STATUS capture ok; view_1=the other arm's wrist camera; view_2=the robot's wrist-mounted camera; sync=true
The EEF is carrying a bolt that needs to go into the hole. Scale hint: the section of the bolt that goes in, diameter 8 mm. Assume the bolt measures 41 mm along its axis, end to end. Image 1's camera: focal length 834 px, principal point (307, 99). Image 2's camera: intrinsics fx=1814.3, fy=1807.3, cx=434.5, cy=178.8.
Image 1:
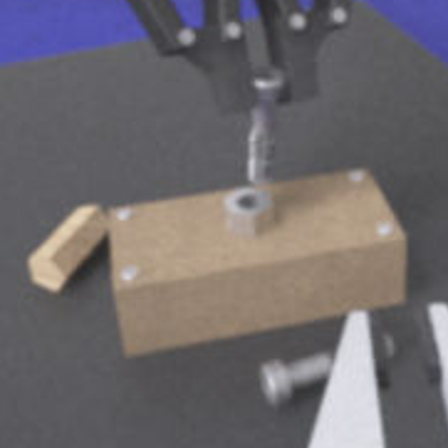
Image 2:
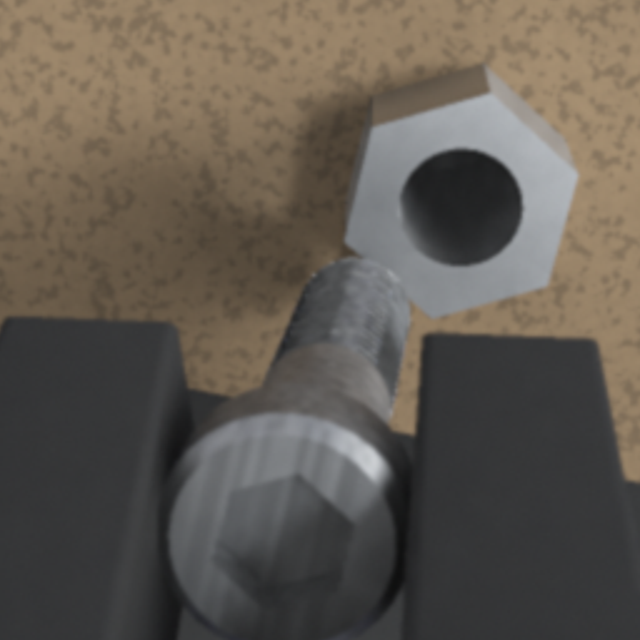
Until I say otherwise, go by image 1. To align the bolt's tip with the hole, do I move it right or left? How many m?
Left, 0.005 m
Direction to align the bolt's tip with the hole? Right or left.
Left
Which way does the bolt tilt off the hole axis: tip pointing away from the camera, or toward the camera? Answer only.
Away
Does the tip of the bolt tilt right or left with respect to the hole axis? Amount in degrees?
Left, 6°
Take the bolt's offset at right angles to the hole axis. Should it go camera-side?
Yes.
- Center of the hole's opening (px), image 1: (248, 201)
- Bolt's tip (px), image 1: (260, 178)
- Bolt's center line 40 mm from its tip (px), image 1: (266, 78)
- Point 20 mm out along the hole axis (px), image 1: (244, 151)
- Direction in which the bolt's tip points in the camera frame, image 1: [-0.08, 0.86, 0.51]
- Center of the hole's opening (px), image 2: (461, 208)
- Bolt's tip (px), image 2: (354, 310)
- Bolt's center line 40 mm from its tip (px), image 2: (284, 533)
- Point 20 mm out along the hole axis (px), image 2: (477, 308)
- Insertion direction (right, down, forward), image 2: [-0.03, -0.28, 0.96]
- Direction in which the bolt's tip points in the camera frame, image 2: [0.04, -0.20, 0.98]
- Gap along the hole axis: 0.003 m
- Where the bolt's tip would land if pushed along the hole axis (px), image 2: (354, 294)
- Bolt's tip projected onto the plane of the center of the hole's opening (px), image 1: (261, 185)
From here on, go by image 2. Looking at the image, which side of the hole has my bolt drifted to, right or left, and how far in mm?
Left, 8 mm
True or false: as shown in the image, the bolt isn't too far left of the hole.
False
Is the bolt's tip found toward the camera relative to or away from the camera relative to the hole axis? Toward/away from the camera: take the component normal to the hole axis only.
Away
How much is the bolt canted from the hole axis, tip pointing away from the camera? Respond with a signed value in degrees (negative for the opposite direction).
+5
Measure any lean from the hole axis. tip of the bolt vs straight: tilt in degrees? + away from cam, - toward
+5°
